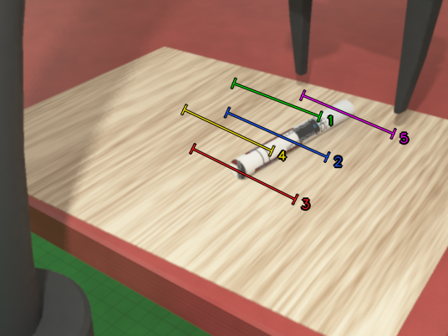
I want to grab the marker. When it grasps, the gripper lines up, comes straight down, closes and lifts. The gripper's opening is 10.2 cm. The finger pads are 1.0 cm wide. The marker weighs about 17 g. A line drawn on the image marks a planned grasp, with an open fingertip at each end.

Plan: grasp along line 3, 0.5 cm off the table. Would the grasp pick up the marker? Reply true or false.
true
